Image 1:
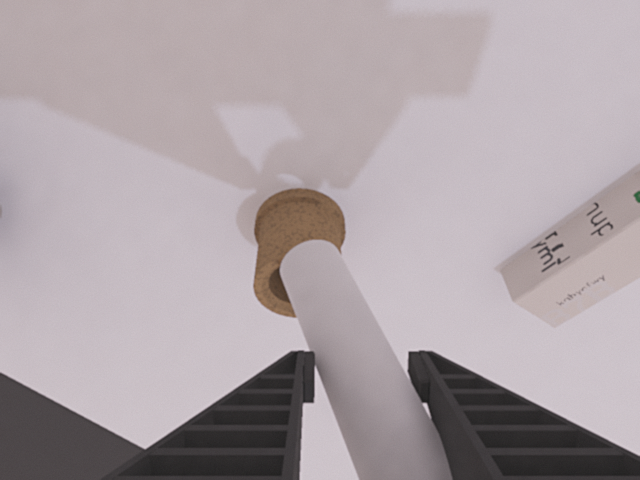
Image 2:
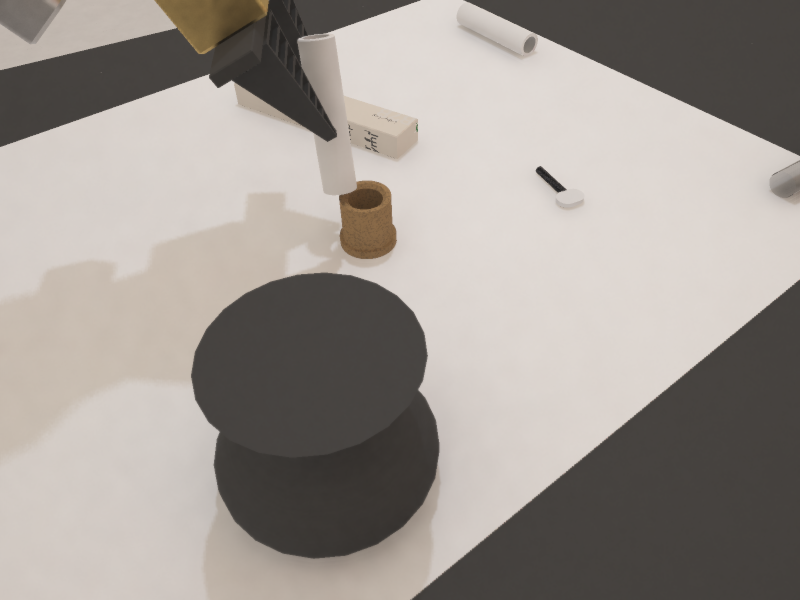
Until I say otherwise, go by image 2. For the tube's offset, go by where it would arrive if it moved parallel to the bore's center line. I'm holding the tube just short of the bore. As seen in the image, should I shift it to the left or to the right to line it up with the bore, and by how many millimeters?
To the right, 13 mm
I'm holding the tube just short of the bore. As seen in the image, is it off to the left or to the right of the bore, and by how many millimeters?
To the left, 13 mm
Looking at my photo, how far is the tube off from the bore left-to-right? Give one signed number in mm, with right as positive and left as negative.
-13 mm
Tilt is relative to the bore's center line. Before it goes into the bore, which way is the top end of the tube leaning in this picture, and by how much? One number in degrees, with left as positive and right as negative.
3°
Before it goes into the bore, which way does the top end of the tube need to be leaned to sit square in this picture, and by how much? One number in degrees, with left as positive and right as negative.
-3°
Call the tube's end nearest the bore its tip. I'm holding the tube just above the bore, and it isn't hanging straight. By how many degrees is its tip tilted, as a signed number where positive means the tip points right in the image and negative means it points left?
3°
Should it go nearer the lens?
Yes
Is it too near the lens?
No
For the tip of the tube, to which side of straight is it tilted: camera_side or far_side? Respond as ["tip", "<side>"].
["tip", "camera_side"]
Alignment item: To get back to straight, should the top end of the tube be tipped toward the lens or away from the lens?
The top end should be tipped 17° toward the lens.
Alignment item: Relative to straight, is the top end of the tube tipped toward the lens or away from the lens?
The top end is tipped 17° away from the lens.
